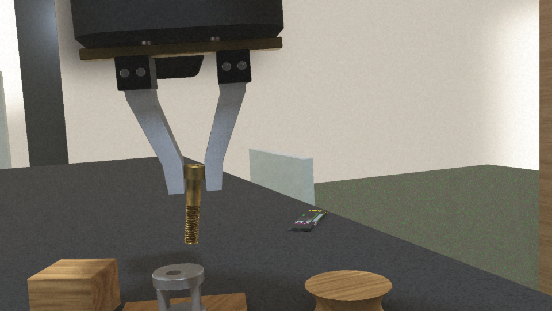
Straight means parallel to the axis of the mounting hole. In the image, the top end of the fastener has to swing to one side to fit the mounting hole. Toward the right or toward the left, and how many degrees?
Toward the left, 7°
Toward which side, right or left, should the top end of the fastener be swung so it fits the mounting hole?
left
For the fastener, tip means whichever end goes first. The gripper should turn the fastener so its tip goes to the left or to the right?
So the tip goes to the right.
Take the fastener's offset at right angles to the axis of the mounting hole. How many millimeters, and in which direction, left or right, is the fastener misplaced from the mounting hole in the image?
11.2 mm, right
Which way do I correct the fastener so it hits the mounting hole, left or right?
left
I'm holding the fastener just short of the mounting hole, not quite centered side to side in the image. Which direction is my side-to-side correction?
Leftward.
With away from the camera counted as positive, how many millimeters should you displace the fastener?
17.8 mm
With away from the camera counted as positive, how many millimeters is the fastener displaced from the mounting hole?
-17.8 mm
